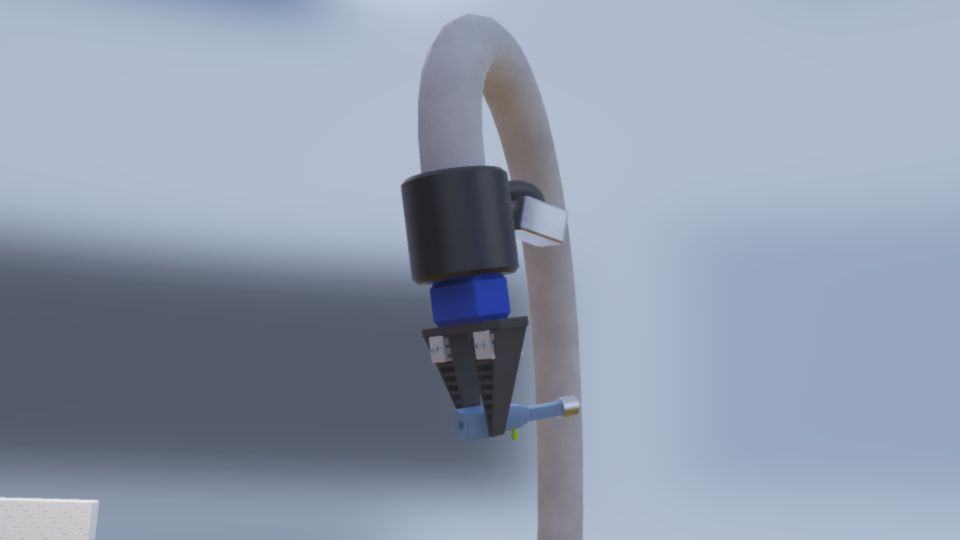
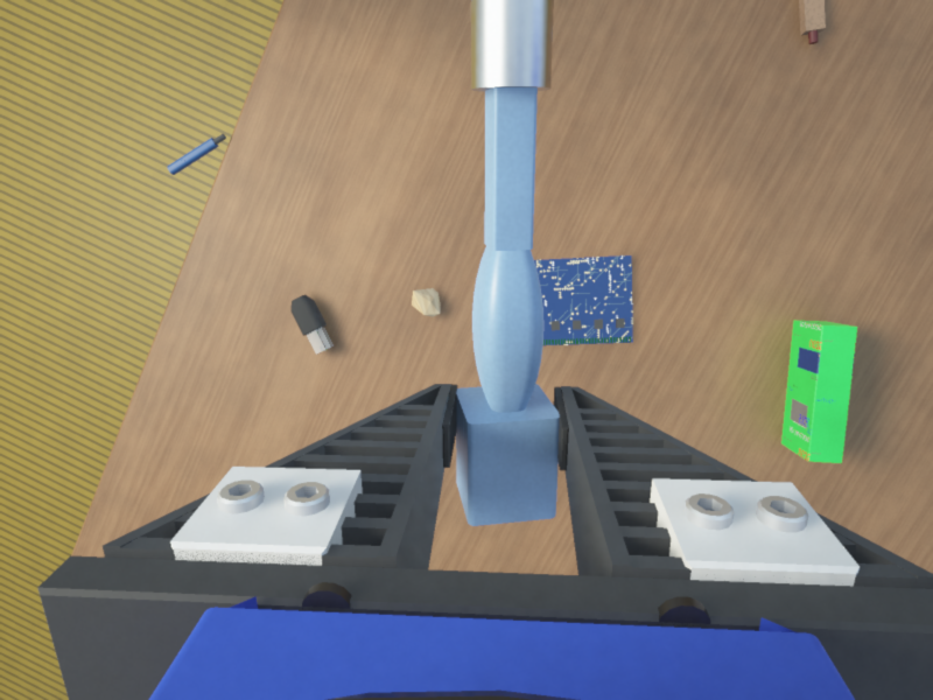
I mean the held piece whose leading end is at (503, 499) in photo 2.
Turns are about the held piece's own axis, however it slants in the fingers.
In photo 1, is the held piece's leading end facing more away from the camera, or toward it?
toward
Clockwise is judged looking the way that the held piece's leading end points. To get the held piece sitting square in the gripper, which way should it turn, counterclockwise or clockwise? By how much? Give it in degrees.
clockwise, 12.7°
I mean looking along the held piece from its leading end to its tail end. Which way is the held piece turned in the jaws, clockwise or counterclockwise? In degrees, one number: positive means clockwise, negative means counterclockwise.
12.7
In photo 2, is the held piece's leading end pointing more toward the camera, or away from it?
away
